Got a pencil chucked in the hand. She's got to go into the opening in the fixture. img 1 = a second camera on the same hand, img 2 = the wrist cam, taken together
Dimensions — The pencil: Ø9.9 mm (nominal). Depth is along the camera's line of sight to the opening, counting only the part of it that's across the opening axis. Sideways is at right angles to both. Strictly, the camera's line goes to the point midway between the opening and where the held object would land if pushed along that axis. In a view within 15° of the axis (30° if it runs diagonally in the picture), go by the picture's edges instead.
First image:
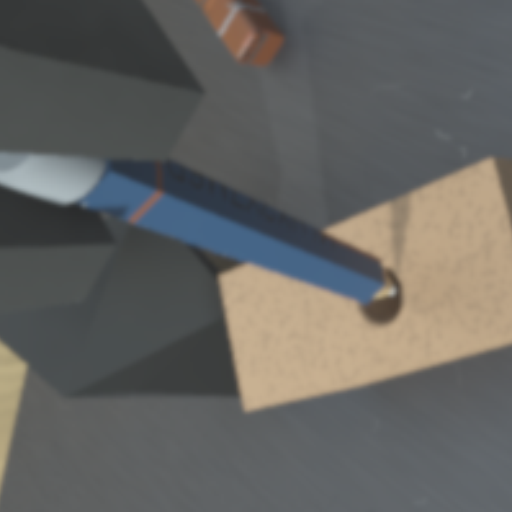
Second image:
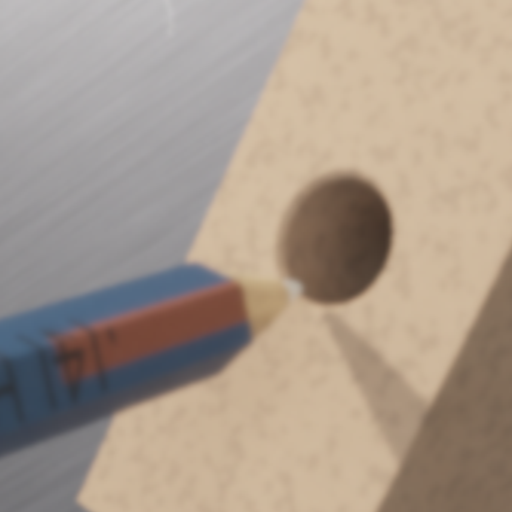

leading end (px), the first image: [392, 290]
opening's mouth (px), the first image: [378, 294]
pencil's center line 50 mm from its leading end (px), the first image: [255, 234]
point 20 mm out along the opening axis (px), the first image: [306, 302]
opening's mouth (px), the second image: [334, 240]
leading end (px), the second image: [297, 288]
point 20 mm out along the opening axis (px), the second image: [201, 191]
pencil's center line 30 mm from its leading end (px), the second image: [85, 359]
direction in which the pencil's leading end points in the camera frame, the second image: [0.62, -0.32, 0.72]
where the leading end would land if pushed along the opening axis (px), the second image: [306, 291]
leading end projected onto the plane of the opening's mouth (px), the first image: [397, 289]
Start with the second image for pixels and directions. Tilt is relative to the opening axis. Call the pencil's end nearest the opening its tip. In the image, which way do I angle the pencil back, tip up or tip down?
Tip down
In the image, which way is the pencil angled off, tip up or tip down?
Tip up
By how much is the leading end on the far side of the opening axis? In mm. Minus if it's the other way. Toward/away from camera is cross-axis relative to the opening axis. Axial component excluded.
1.0
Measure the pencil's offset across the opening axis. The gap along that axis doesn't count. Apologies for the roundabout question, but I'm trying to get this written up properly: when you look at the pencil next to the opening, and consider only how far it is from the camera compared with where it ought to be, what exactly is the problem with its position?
It's too far from the camera
